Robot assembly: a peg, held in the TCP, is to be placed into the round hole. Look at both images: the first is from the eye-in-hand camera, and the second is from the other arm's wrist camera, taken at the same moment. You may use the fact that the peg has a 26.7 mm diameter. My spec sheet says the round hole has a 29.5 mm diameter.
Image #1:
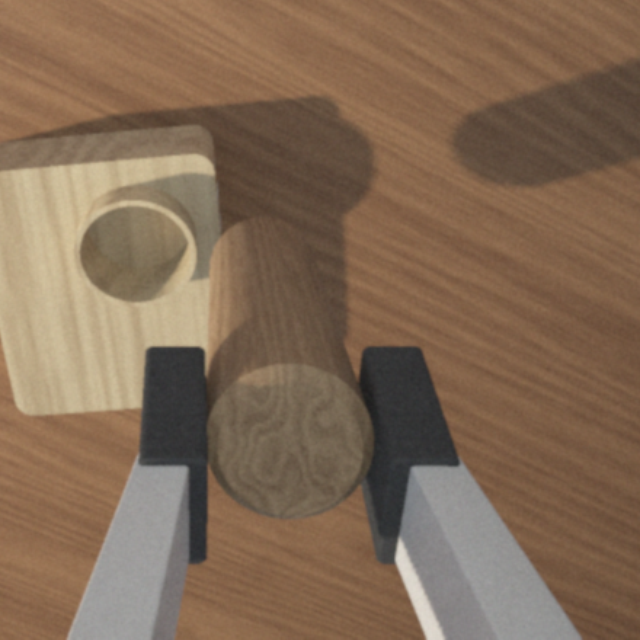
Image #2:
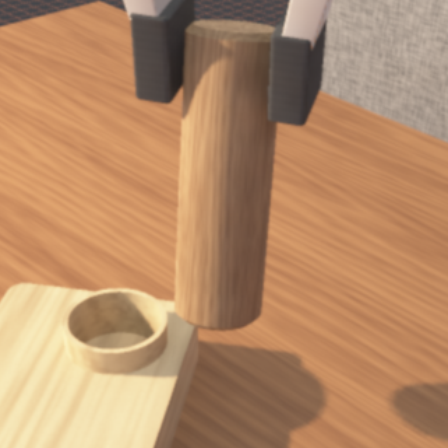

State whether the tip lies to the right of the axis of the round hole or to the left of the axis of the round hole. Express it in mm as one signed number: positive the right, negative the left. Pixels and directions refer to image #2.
32
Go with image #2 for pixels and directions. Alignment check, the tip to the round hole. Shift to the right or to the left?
Left
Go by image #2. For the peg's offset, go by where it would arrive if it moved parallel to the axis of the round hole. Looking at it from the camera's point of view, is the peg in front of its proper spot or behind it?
front
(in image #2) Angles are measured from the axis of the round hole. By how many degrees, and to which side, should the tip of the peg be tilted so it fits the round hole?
3.1° to the right
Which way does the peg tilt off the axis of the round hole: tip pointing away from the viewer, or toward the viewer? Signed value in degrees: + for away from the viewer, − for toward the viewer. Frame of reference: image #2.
-12.2
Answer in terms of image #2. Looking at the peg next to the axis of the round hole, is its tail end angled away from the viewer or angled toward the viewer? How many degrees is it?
Away, 12.2°
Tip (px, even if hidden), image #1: [262, 265]
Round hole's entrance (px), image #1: [135, 255]
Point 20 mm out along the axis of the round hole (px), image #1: [129, 298]
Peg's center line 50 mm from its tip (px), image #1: [275, 351]
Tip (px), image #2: [217, 314]
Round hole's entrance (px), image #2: [115, 319]
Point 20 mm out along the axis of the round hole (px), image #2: [111, 267]
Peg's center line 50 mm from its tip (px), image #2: [227, 155]
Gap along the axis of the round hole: 8 mm
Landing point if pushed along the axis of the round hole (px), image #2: [217, 335]
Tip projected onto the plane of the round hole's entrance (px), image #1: [260, 248]
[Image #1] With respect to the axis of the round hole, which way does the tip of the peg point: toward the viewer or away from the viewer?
Away
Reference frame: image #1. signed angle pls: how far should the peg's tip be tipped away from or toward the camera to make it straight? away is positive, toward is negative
-12.5°
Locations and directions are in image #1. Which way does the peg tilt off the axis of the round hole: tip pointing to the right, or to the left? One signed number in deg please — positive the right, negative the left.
1.3
